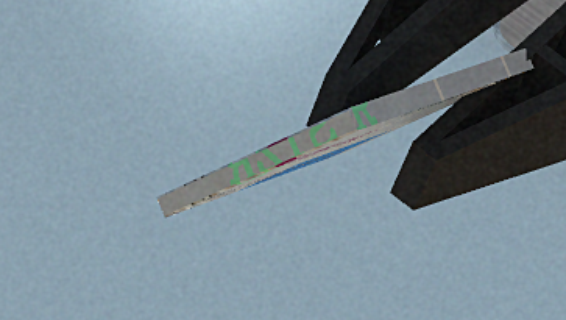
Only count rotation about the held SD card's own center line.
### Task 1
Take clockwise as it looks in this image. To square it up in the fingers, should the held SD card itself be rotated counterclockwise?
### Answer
Yes
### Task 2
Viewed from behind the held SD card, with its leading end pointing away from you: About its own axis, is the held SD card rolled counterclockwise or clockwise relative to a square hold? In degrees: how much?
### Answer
30.5° counterclockwise
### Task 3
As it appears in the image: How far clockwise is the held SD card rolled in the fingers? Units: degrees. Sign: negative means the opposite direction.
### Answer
30.5
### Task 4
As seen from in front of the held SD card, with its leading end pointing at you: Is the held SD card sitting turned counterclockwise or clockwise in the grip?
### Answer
Clockwise
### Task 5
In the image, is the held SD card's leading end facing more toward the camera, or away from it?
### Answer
Toward
